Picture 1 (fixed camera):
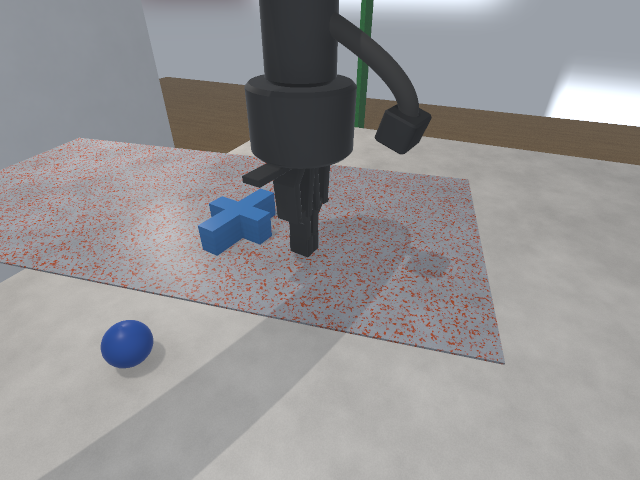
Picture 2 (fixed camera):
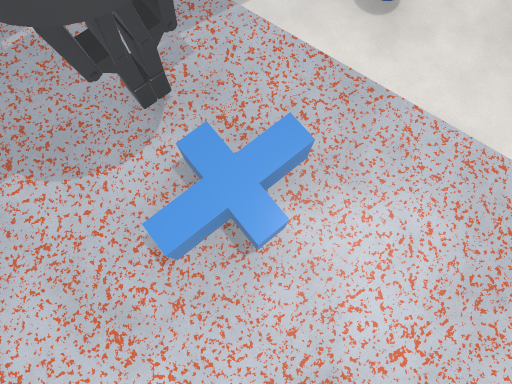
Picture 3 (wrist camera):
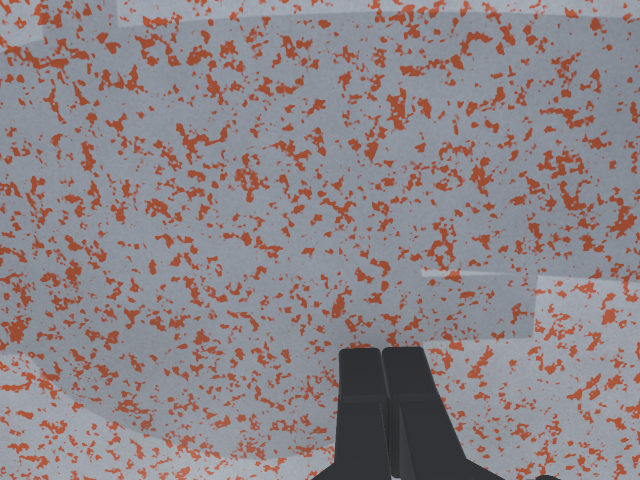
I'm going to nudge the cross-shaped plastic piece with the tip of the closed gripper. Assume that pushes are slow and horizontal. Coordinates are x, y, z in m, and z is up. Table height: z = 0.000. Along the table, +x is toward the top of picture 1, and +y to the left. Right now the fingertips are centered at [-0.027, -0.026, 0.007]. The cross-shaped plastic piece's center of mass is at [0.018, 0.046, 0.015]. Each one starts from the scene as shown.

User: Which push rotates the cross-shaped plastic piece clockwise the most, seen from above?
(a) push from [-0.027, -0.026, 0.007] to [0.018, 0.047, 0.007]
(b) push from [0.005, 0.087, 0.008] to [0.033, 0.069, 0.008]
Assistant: (b)

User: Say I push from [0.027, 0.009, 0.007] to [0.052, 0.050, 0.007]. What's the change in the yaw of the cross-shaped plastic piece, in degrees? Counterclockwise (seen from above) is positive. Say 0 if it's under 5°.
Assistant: 40

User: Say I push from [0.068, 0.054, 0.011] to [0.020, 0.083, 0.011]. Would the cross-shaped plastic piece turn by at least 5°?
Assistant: Yes

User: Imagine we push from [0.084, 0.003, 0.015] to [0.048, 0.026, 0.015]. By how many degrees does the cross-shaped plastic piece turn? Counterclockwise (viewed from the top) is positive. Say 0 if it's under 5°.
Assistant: 0

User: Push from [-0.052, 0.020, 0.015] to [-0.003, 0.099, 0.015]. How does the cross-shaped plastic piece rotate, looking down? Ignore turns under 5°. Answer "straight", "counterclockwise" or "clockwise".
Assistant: clockwise

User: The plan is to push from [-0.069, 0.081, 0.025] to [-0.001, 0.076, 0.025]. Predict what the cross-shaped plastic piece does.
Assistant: It slides, and turns clockwise by about 10° (seen from above).
